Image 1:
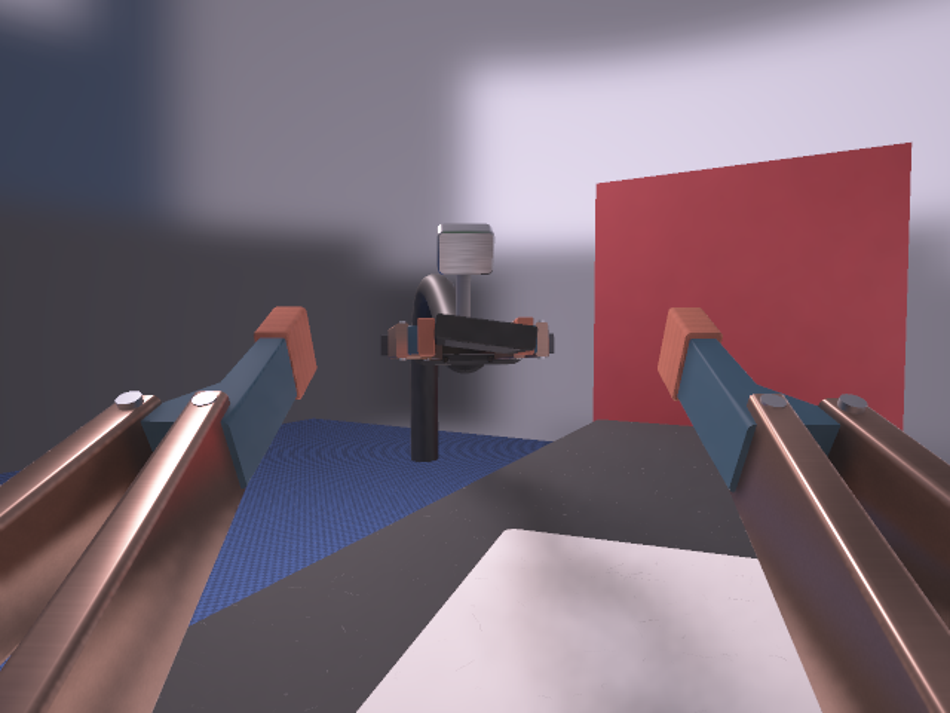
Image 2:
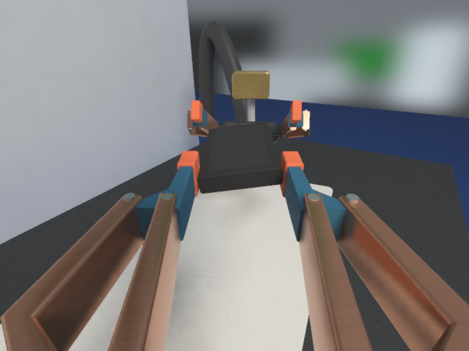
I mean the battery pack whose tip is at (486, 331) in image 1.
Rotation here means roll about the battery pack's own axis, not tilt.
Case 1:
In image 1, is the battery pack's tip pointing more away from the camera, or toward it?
Toward
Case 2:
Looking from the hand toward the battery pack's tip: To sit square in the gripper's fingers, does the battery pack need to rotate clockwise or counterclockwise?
Clockwise
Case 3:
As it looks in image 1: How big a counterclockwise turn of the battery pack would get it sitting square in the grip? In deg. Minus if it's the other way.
8
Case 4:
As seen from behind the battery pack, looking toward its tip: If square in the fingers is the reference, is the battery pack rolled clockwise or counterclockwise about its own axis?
Counterclockwise
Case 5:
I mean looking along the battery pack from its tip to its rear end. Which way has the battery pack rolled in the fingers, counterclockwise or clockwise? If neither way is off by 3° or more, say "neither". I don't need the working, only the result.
Clockwise
